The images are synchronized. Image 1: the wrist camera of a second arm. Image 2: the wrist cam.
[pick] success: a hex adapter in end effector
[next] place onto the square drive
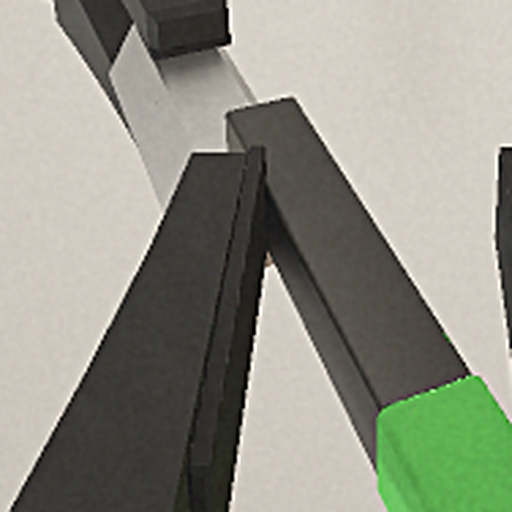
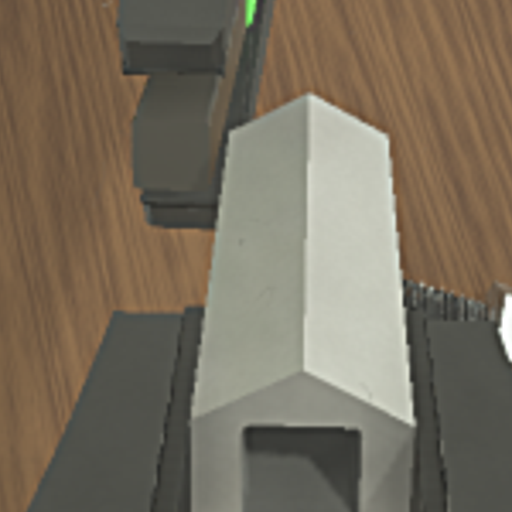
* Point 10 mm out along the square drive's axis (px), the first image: [240, 95]
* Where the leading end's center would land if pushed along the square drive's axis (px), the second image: [309, 153]
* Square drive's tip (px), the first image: [262, 134]

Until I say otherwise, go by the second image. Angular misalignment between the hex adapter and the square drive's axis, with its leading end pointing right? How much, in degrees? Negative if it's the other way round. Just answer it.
-2

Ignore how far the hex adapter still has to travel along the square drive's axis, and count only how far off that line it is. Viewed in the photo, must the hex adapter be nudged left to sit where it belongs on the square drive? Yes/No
Yes

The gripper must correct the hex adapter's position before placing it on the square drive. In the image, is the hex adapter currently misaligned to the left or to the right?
To the right
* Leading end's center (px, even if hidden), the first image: [248, 219]
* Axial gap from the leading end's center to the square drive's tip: 5 mm
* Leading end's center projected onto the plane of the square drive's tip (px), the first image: [258, 240]
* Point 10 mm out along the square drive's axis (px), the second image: [158, 199]
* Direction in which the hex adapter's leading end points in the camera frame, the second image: [0.02, -0.35, 0.94]
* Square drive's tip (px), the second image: [170, 156]
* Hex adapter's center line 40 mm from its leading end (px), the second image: [302, 401]
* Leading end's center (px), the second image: [307, 172]
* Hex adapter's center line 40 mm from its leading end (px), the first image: [180, 85]

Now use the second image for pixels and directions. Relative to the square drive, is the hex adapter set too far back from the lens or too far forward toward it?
Too far forward toward the lens, 4 mm.
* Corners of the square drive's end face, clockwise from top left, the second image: [130, 119], [209, 122], [210, 192], [132, 188]

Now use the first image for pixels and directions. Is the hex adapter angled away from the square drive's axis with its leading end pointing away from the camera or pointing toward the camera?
Toward

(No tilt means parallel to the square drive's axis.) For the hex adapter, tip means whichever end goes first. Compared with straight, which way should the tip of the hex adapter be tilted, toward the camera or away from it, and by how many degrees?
Away from the camera, 2°
